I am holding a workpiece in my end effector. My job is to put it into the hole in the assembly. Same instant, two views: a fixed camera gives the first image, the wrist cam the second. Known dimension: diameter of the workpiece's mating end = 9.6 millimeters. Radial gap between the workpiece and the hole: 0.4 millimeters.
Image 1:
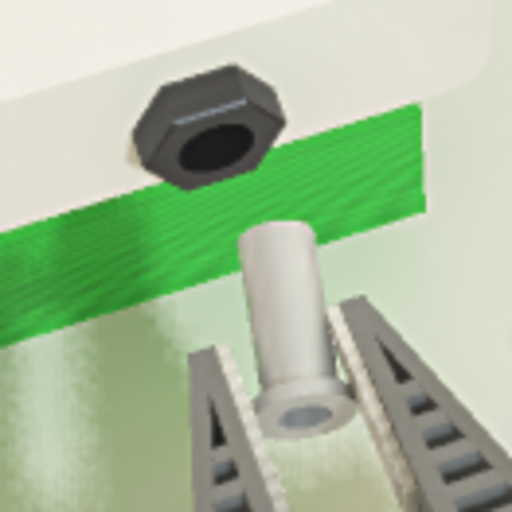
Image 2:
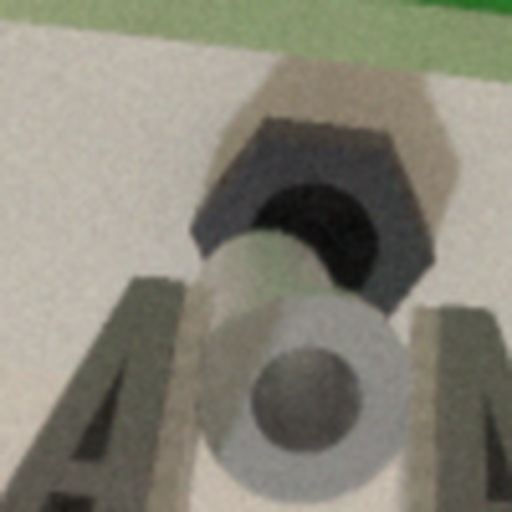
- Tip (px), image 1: [275, 238]
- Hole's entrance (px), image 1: [216, 148]
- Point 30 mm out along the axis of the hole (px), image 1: [289, 352]
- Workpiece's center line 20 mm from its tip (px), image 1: [300, 391]
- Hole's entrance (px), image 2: [312, 246]
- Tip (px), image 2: [261, 298]
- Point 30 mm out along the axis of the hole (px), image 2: [296, 385]
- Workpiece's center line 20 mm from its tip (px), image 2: [300, 384]
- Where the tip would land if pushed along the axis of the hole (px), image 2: [272, 239]
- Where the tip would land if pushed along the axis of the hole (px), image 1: [239, 142]

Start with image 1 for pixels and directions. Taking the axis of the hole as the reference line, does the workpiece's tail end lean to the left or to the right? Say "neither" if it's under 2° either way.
Left

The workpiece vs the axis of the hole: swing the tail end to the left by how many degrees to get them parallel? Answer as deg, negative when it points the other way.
-9.9

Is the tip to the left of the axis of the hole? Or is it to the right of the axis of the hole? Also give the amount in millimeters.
Right, 3 mm

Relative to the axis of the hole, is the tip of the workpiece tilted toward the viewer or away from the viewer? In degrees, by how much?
Toward, 3.5°

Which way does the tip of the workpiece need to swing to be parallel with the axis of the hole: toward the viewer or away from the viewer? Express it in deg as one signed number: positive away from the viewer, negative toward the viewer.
3.5

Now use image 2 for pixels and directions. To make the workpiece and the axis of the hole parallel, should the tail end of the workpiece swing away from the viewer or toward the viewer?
Away

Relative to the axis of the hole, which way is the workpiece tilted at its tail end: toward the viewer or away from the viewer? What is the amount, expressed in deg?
Toward, 4.8°
